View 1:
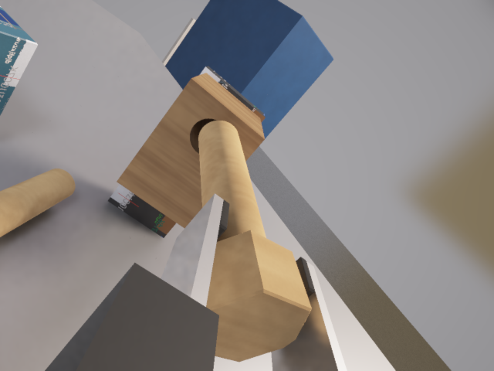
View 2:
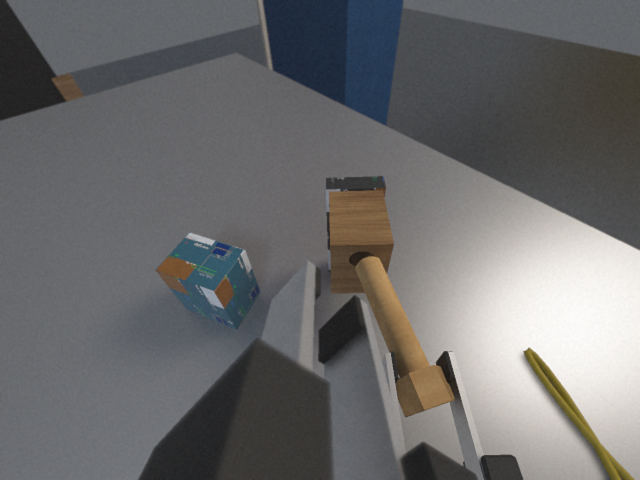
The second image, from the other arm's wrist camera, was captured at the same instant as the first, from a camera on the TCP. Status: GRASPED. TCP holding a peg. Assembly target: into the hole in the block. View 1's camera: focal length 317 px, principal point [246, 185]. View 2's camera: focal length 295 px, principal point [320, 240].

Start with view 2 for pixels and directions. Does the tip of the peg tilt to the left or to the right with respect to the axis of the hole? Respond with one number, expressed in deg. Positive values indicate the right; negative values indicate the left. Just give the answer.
-15
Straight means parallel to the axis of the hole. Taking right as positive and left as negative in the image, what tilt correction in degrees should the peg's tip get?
15°
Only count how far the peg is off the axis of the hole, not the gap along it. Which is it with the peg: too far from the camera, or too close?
Too close to the camera, 4.4 mm.
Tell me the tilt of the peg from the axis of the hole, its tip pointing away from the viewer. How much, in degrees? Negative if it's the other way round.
-8
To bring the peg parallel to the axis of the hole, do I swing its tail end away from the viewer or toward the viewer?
Toward
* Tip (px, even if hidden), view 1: [218, 136]
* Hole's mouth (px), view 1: [209, 138]
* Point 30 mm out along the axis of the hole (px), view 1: [201, 156]
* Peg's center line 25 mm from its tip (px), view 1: [223, 166]
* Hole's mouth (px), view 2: [361, 259]
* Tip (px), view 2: [366, 262]
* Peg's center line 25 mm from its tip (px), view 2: [380, 293]
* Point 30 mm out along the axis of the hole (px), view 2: [365, 295]
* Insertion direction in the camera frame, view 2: [0.00, -0.76, 0.65]
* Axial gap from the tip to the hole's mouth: 0.62 cm
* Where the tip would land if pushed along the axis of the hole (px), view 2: [365, 255]
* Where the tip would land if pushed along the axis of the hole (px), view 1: [219, 133]
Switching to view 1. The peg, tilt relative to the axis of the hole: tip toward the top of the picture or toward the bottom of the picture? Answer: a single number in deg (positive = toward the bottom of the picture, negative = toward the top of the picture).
-15
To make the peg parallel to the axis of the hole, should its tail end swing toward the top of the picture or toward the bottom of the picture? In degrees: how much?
15 degrees up
